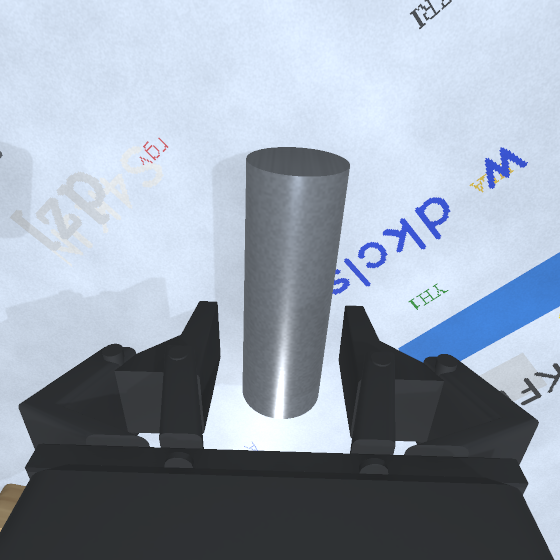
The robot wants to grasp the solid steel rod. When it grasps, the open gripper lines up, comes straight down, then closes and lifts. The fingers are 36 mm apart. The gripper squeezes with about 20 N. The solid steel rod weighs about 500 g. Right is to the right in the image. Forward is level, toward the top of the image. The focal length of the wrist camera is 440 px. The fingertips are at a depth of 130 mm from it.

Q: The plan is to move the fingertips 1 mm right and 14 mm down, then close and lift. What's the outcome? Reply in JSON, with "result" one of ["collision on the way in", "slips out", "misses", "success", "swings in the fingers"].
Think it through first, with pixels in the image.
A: Open fingertips: (229, 302) and (341, 306)
Their height above the table: 25 mm
Way in: clear.
The fingers overlap it by 5 mm from their tips.
They meet a corner or a slope.
That's too steep for friction to hold.
Answer: {"result": "slips out"}

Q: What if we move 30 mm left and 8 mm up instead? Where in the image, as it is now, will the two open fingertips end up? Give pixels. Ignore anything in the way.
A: (108, 346) and (237, 350)

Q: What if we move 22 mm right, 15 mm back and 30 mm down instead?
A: (293, 314) and (391, 317)

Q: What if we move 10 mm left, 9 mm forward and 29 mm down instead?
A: (199, 256) and (305, 259)

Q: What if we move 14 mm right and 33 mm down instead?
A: (271, 274) and (371, 277)
